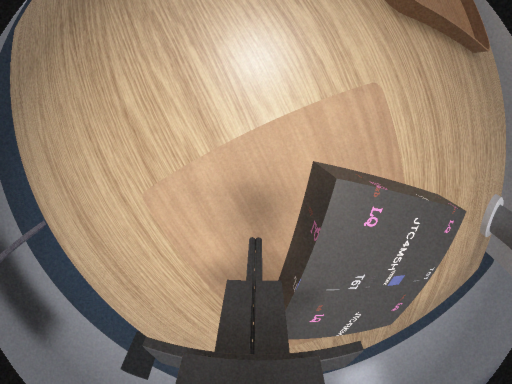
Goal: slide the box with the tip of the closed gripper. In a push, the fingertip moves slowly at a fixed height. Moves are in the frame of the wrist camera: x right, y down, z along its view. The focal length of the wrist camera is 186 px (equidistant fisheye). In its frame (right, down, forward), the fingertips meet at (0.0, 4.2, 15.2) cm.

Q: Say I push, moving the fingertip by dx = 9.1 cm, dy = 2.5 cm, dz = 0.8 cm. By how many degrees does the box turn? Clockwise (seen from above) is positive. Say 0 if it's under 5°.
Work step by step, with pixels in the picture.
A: The push goes from (255, 242) to (348, 260).
In the picture, it goes mostly right.
The center of mass is at (371, 271). Projected to the push's height, it's at (365, 263).
The push's line passes through the center of mass.
Pushing right, through the center of mass, slides it with almost no turn.
Answer: 0

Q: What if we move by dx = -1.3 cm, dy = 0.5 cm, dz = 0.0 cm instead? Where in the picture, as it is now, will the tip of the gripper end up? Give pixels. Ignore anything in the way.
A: (239, 248)

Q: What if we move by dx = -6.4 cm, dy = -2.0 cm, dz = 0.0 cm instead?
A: (182, 217)

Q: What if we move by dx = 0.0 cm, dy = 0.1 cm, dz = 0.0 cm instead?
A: (255, 243)
